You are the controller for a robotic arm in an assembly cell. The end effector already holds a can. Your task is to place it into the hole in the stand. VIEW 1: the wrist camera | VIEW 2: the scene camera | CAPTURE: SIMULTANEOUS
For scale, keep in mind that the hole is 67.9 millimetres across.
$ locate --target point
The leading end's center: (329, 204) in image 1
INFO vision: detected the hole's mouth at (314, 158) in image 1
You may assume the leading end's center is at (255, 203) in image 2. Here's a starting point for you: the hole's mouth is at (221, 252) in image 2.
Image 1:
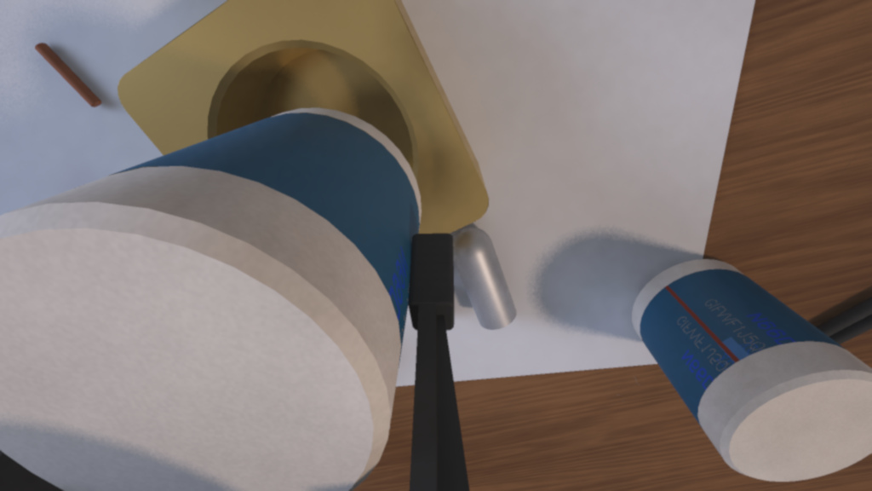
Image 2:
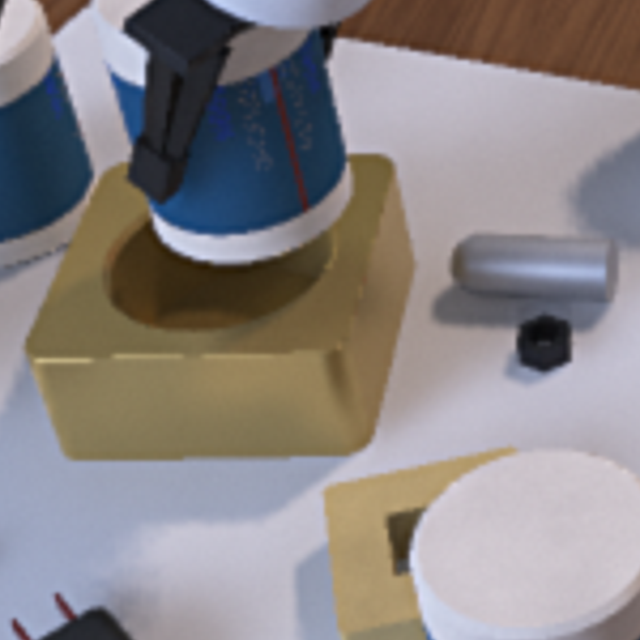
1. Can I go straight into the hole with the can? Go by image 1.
Not yet. Move the can 0.83 cm left and 1.06 cm up in the image. Then push it straight in.
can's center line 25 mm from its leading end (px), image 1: (302, 239)
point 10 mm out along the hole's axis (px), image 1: (304, 166)
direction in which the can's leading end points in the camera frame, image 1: [0.02, -0.45, 0.89]
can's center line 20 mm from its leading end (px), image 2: (241, 150)
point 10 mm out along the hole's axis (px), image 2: (214, 226)
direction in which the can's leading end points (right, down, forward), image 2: [0.07, 0.79, 0.61]
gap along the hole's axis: 1.64 cm
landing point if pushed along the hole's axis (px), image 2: (266, 245)
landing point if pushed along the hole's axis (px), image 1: (341, 188)
